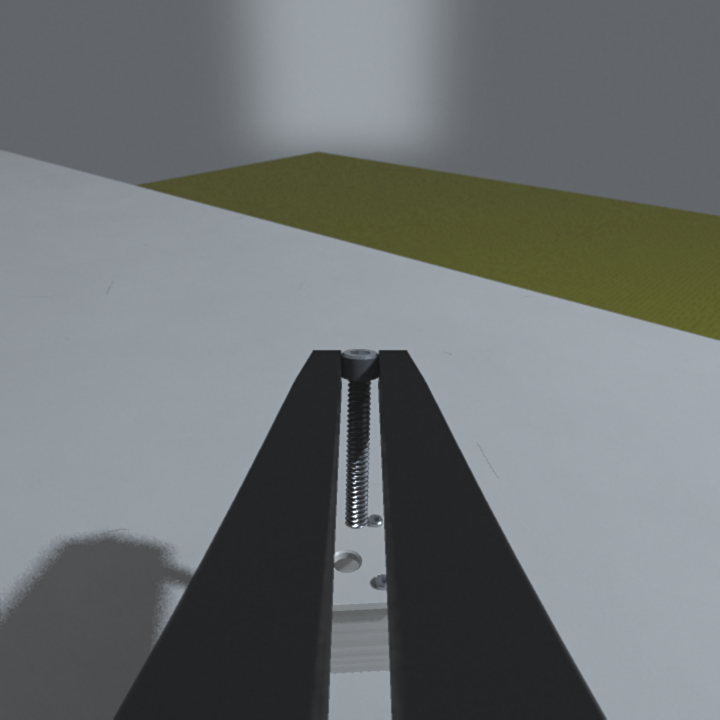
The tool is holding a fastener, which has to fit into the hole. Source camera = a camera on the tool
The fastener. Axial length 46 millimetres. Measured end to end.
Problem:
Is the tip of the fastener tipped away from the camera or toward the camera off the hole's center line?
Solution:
Toward
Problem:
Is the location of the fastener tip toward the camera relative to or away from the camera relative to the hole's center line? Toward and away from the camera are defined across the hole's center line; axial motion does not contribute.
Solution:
Away
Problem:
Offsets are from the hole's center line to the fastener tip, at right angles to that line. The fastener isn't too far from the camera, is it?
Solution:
Yes, it is.
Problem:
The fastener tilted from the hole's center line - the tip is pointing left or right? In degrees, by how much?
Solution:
Left, 1°
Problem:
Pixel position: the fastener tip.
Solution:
[356, 524]
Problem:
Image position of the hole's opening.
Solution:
[346, 561]
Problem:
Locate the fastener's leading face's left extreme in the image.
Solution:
[345, 523]
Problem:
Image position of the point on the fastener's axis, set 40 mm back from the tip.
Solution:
[359, 374]
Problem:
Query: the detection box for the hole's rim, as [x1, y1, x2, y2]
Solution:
[332, 551, 360, 571]
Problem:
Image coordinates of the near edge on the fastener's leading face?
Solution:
[356, 529]
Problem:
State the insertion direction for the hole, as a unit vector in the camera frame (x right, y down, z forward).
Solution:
[0.00, 0.89, 0.46]
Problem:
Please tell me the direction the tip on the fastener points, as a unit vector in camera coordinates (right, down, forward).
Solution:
[-0.02, 0.97, 0.23]
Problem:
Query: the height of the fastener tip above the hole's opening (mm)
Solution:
9.2 mm
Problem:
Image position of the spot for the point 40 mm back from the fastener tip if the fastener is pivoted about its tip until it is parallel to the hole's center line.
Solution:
[355, 390]
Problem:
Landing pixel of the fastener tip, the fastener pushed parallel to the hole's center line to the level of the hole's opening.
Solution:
[356, 550]
